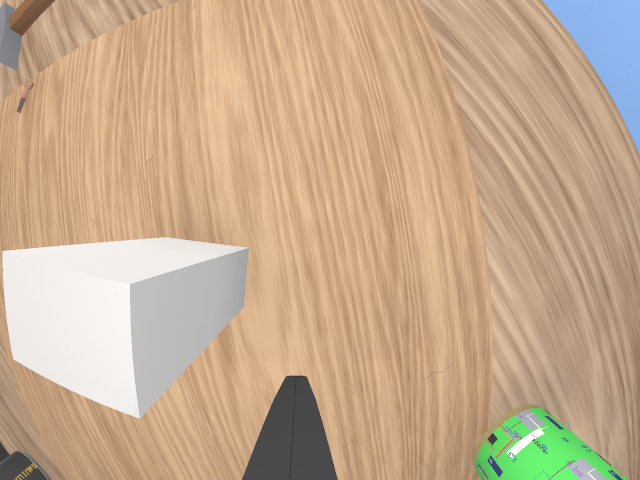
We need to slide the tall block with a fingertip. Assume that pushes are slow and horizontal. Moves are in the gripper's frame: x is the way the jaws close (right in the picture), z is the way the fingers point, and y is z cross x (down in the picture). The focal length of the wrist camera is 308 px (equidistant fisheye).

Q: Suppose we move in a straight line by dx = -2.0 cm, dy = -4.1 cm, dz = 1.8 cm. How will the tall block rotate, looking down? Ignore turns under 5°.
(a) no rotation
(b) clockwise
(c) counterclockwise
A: c

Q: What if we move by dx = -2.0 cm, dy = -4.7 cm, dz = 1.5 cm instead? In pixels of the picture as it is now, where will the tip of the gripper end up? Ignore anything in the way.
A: [232, 254]

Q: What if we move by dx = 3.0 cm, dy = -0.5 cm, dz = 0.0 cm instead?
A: [377, 370]

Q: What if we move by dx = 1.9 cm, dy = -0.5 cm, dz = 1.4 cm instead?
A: [344, 345]
